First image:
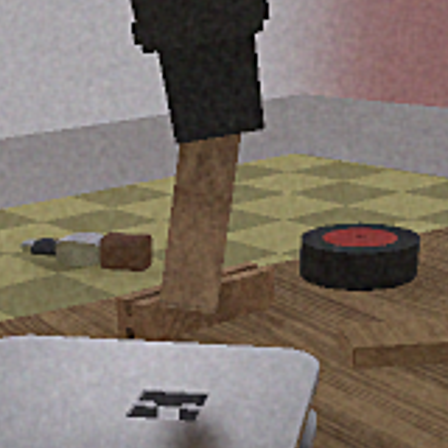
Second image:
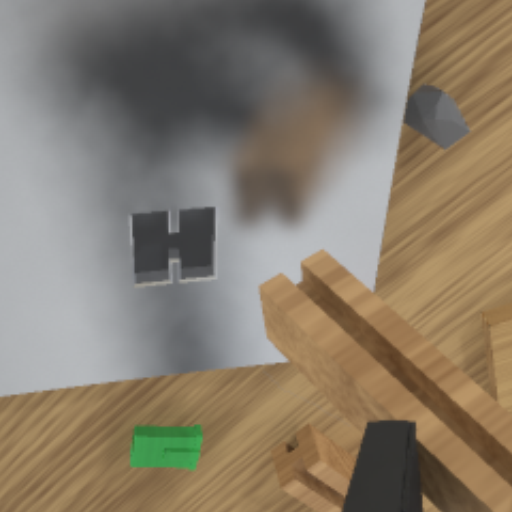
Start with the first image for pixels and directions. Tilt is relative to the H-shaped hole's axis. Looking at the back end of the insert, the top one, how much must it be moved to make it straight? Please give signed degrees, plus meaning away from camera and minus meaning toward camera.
-24°
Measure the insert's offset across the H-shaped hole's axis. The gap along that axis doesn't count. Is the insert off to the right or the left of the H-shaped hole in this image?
The right
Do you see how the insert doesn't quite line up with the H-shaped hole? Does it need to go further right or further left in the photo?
It needs to go further left.
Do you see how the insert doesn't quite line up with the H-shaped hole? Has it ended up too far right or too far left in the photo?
It's ended up too far right.
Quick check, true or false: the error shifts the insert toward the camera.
False
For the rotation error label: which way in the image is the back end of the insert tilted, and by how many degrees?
Right, 10°
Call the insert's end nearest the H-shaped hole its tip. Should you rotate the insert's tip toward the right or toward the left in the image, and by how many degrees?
Toward the right, 10°
